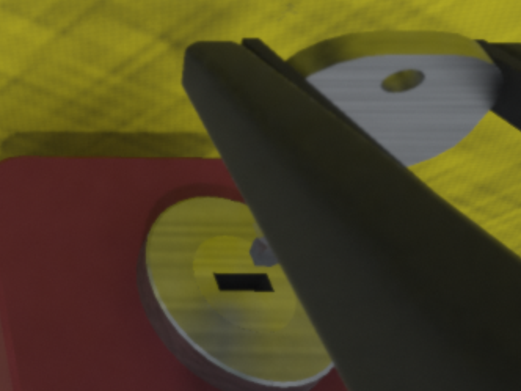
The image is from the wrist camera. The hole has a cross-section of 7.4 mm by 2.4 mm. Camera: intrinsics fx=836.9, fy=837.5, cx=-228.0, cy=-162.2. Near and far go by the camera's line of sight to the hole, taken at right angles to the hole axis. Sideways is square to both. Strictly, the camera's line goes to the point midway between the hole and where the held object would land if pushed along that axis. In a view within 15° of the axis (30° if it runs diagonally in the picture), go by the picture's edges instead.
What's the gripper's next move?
It's lined up and straight, so push it straight in.
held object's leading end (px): (259, 259)
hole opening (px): (243, 282)
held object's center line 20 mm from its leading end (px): (316, 179)
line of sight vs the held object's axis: 34.9°
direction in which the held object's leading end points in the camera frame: [0.03, 0.78, 0.62]
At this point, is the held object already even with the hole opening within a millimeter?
no
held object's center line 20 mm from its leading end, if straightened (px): (317, 180)
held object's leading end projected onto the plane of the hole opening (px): (243, 281)
